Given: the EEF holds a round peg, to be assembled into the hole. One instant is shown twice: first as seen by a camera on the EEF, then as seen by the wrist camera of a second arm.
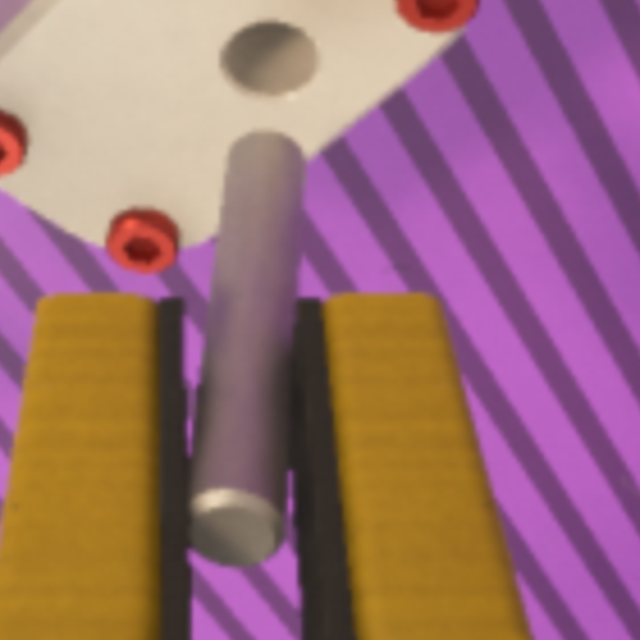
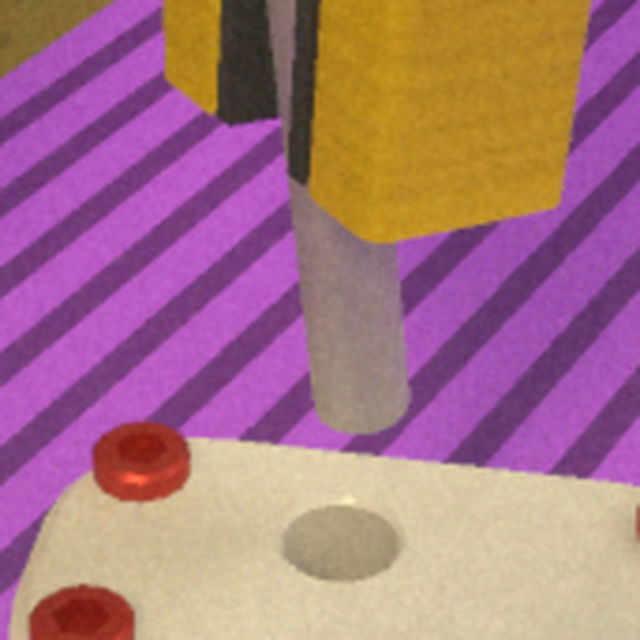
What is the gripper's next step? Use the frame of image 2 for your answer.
Swing the round peg's back end 6° right and 5° away from the camera, pivoting on its tip. Move the round peg 0.0011 m left and 0.0006 m toward the camera. Then push it straight in.
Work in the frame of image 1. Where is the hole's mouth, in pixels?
[271, 62]
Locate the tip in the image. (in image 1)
[266, 158]
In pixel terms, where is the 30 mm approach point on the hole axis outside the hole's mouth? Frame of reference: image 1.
[258, 347]
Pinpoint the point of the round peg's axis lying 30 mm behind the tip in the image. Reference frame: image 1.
[240, 439]
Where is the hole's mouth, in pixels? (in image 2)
[340, 538]
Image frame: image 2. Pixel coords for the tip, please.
[362, 408]
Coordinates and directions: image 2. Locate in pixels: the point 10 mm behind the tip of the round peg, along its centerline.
[350, 286]
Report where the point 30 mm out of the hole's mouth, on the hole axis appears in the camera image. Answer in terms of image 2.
[352, 143]
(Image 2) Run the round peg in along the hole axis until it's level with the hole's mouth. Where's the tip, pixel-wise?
[358, 532]
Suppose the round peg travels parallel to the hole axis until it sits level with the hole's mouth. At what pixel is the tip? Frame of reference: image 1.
[270, 74]
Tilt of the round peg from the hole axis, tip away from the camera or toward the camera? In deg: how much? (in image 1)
Away, 8°
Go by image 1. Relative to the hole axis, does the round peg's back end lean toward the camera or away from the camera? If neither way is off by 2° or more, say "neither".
Toward
